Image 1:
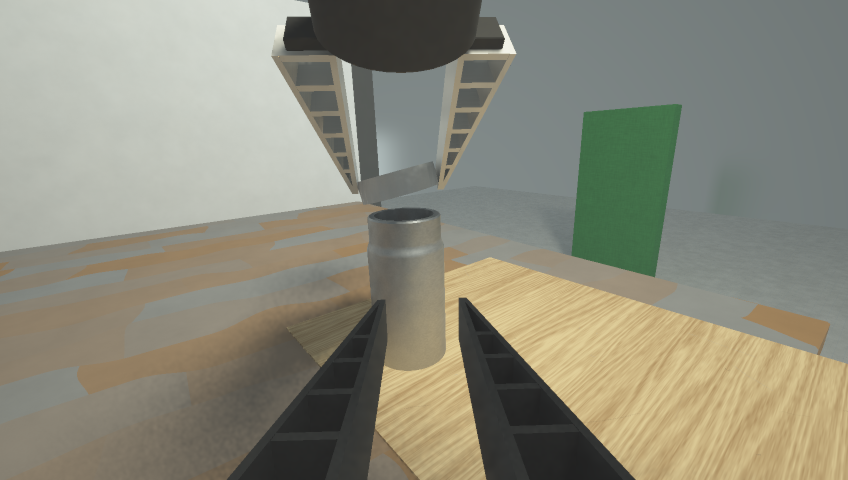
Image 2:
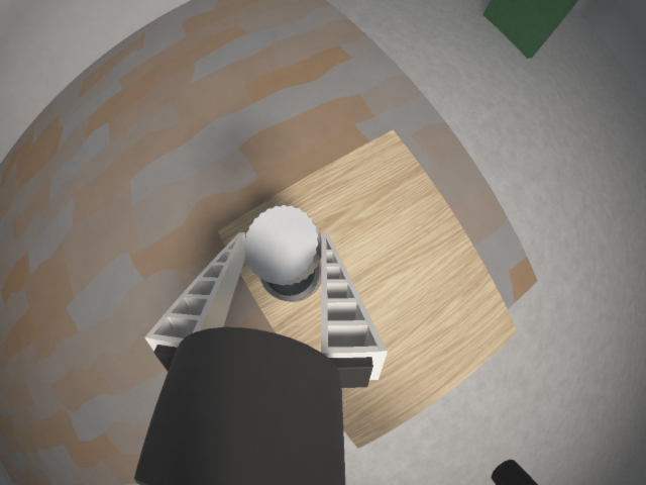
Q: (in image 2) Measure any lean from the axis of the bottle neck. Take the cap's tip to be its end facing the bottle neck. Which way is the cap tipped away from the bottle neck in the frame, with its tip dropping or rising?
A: dropping
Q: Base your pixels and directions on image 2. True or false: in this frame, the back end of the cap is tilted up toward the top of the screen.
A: True
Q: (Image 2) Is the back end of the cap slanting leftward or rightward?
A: It slants leftward.
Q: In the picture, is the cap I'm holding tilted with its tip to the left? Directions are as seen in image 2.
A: No
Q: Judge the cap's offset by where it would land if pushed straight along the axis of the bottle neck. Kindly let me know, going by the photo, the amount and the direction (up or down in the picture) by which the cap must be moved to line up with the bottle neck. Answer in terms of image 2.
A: Down, 16.4 mm
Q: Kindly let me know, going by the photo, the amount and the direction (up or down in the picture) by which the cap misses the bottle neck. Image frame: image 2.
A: Up, 16.4 mm
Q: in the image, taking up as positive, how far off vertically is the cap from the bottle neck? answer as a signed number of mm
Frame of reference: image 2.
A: +16.4 mm
